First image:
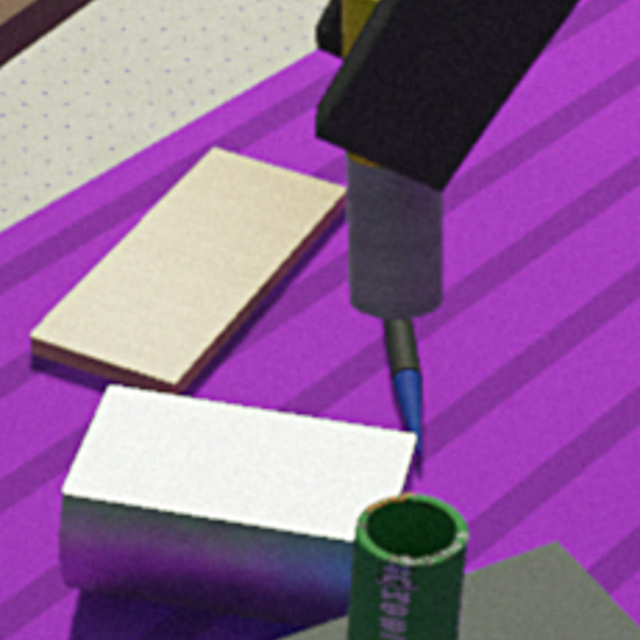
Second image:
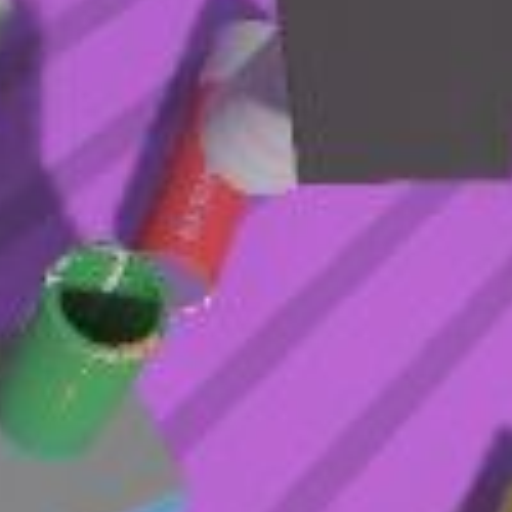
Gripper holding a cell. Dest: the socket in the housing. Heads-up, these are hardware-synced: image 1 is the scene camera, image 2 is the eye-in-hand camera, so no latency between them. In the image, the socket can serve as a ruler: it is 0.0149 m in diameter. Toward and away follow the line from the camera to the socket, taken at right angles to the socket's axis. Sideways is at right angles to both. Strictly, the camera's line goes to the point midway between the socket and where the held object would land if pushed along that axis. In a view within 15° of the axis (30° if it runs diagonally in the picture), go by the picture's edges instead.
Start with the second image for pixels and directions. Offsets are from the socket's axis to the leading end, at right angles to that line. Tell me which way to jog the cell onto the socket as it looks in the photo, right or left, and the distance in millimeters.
Left, 4.9 millimeters
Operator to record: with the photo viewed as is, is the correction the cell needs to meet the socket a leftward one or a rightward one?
Leftward
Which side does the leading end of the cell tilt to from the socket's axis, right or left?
left
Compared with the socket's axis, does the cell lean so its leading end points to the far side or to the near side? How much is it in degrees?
8.8° to the far side
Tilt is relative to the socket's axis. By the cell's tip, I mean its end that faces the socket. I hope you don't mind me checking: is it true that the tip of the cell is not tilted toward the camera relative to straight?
Yes
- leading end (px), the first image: x=396, y=301
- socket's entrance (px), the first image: x=411, y=528
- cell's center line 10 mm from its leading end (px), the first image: x=395, y=240
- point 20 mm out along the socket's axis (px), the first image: x=419, y=430
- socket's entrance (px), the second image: x=109, y=298
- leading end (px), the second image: x=255, y=138
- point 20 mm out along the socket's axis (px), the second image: x=152, y=225
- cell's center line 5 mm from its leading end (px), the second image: x=273, y=122
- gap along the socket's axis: 43.8 mm
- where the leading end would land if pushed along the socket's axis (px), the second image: x=144, y=310
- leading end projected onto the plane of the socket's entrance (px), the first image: x=380, y=523
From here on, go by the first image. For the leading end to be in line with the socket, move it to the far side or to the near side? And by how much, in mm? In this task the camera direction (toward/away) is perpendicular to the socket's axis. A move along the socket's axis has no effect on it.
0.6 mm to the near side
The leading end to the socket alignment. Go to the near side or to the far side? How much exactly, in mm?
0.6 mm to the near side
